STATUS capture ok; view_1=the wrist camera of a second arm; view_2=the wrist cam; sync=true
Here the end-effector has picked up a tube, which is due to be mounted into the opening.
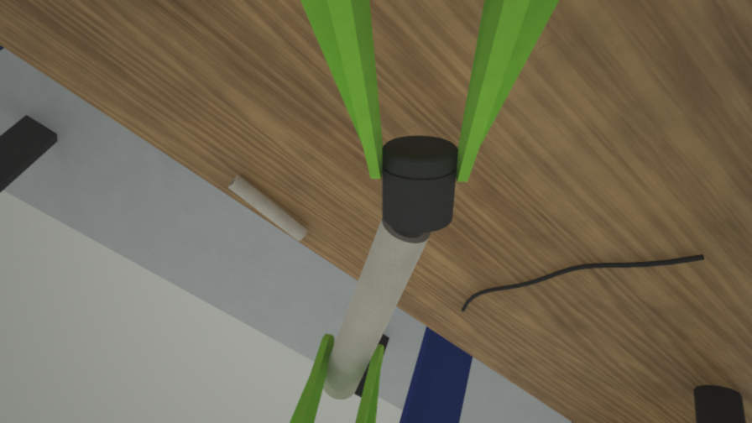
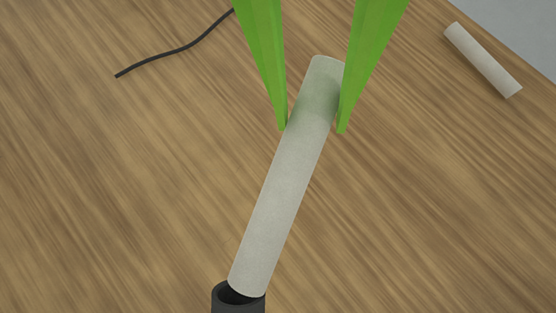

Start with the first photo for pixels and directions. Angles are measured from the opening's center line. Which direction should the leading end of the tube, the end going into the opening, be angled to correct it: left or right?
left
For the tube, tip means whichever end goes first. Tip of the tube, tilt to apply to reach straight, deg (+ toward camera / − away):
-7.2°
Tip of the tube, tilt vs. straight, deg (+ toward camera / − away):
7.2°
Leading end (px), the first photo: [406, 225]
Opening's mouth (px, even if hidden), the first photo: [417, 215]
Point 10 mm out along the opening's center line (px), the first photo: [416, 238]
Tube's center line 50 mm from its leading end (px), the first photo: [369, 311]
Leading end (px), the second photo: [246, 284]
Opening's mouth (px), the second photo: [238, 291]
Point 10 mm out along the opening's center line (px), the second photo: [239, 271]
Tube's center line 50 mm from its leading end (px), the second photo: [285, 185]
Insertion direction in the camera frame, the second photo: [-0.04, 0.99, 0.12]
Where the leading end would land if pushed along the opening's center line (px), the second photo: [246, 293]
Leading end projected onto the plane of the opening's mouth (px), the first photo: [406, 215]
